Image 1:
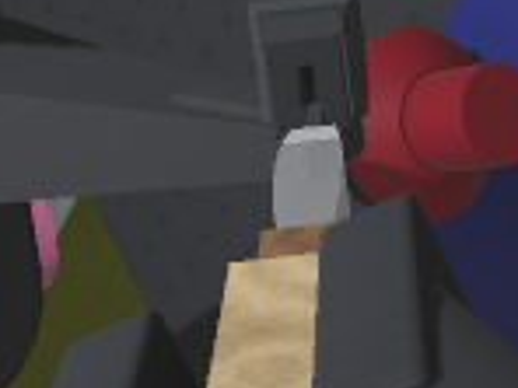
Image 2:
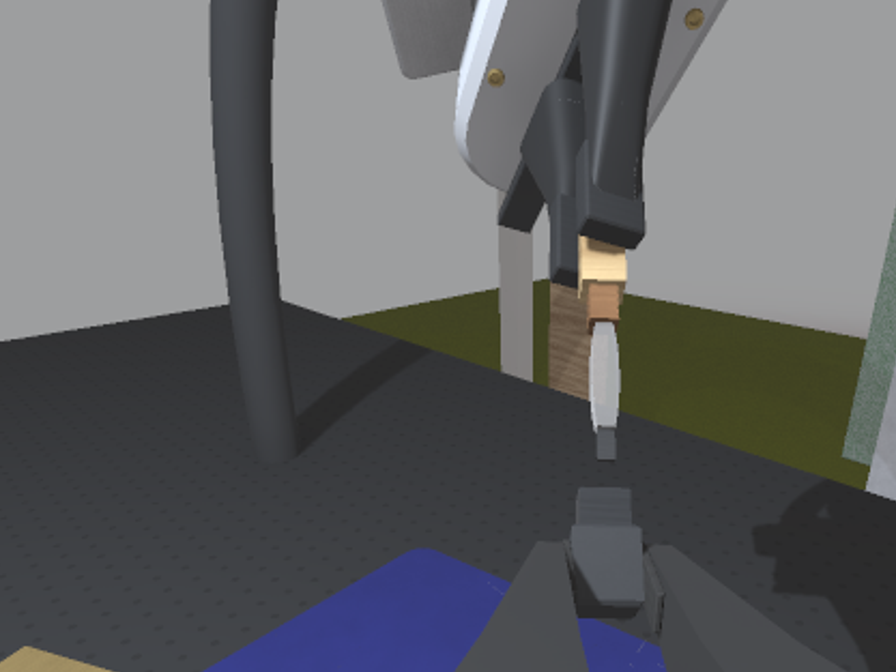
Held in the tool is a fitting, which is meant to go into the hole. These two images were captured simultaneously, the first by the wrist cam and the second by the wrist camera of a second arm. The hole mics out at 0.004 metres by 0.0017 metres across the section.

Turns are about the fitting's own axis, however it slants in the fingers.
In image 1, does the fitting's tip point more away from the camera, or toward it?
Away
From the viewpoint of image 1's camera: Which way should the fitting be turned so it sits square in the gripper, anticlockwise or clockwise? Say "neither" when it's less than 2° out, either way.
Anticlockwise
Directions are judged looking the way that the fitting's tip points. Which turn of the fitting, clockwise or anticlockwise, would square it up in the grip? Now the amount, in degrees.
Anticlockwise, 19°
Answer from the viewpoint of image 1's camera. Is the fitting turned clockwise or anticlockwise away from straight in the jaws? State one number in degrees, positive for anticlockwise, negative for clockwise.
-19
